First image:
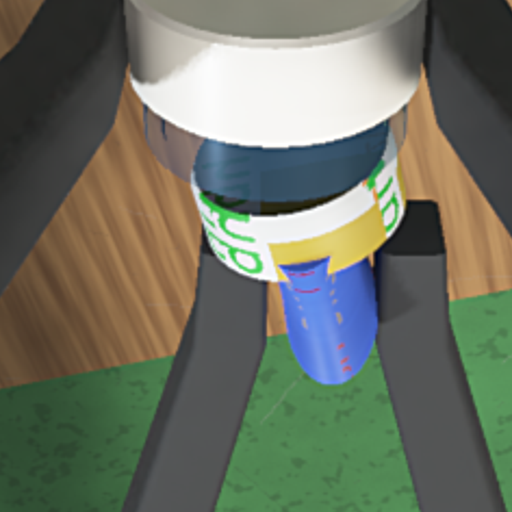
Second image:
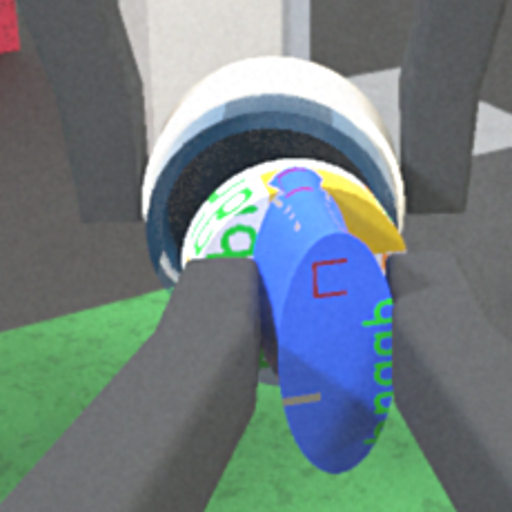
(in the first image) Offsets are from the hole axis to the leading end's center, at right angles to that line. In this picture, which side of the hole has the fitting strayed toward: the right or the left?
It has strayed toward the right.
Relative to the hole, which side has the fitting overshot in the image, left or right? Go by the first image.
Right
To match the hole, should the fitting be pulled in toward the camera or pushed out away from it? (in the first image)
Pulled in
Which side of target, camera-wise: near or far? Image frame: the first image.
Far.
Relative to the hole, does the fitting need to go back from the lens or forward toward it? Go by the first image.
Forward toward the lens, 1.2 mm.
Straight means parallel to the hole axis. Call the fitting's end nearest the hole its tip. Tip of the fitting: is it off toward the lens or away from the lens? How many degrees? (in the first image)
Toward the lens, 2°
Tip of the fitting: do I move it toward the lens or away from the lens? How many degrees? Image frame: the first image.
Away from the lens, 2°
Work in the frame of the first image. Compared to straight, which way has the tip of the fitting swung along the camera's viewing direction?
Toward the camera
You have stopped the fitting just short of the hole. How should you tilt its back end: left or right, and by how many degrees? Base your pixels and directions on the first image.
Left, 13°
